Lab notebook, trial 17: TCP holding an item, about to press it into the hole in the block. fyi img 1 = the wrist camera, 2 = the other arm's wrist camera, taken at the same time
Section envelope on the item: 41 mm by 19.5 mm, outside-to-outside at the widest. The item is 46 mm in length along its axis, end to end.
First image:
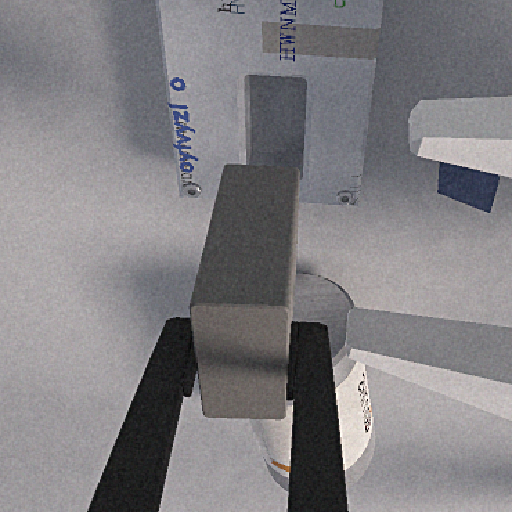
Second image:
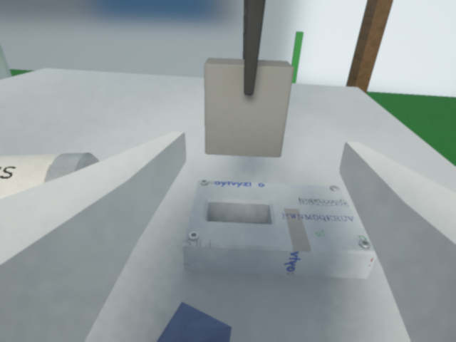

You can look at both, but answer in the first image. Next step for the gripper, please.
It's lined up and straight, so guide it straight in.
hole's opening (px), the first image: (274,134)
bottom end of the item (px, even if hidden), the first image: (262,223)
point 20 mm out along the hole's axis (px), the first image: (270,169)
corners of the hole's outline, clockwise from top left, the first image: (242,77), (307,81), (302,184), (246,181)
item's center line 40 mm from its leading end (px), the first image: (245,345)
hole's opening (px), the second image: (238,210)
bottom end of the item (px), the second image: (242,148)
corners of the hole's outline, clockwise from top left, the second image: (208,199), (269,202), (272,222), (205,219)
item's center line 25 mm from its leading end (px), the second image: (245,104)
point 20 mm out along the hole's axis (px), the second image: (240,184)
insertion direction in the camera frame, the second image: [-0.03, 0.86, 0.50]
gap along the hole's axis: 44 mm
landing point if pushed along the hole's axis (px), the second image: (238,210)
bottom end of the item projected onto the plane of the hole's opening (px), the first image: (274,134)
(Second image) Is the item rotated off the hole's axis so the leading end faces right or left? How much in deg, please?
0.0°
